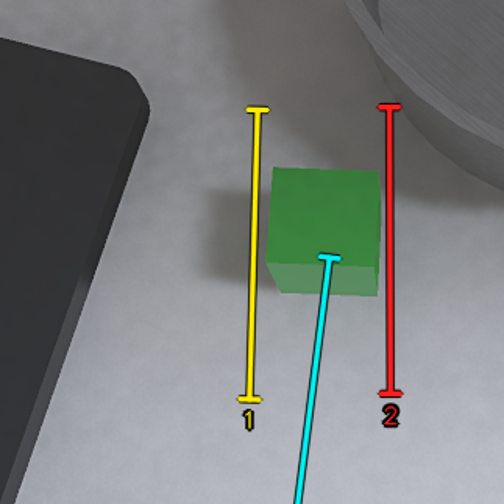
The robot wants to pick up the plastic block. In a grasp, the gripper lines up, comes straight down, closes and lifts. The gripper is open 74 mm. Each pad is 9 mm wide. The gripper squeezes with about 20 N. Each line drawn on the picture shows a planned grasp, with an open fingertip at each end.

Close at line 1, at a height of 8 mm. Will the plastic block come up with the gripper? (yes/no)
no
